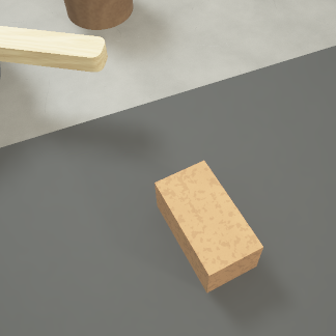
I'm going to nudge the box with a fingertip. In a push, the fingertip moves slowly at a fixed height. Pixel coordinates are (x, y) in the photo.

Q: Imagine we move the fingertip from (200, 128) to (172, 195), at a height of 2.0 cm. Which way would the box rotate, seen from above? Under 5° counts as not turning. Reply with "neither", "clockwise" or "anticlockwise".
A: anticlockwise
